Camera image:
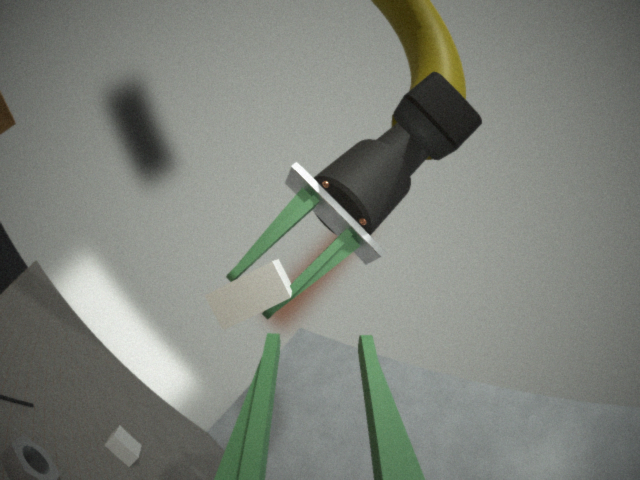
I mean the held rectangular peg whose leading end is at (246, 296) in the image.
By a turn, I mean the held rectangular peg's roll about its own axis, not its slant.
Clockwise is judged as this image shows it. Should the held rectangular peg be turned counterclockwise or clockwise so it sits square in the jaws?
counterclockwise
